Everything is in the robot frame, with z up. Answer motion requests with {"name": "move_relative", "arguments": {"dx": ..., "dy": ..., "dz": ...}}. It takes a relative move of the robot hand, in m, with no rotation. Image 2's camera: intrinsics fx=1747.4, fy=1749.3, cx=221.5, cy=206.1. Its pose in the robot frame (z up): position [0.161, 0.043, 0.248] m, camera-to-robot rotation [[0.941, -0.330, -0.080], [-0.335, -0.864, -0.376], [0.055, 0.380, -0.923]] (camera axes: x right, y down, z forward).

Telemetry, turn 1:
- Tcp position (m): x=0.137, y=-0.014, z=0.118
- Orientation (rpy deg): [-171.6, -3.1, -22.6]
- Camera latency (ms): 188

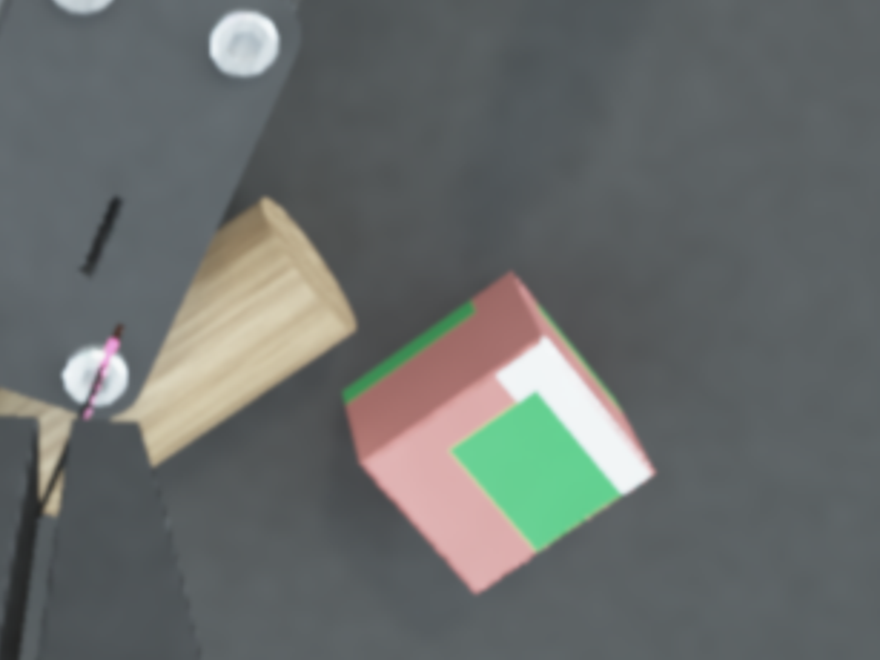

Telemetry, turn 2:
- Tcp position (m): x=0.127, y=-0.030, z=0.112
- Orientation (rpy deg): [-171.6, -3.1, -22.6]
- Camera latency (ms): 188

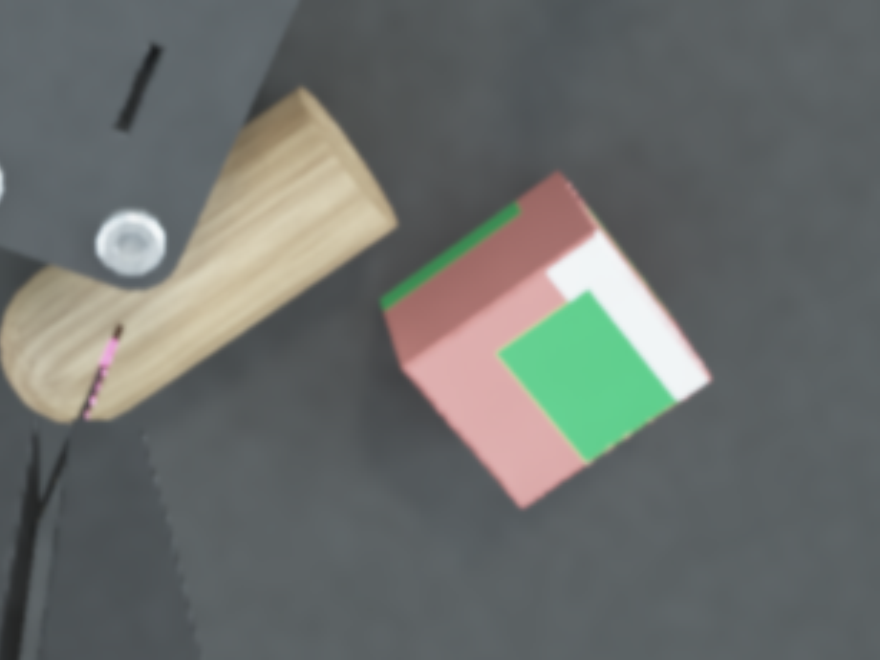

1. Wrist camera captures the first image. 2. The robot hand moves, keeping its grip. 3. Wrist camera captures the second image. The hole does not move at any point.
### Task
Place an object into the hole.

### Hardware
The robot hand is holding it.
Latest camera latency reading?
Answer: 188 ms
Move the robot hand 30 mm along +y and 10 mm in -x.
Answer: {"name": "move_relative", "arguments": {"dx": -0.010, "dy": 0.030, "dz": 0.000}}
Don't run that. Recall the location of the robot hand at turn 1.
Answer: x=0.137, y=-0.014, z=0.118
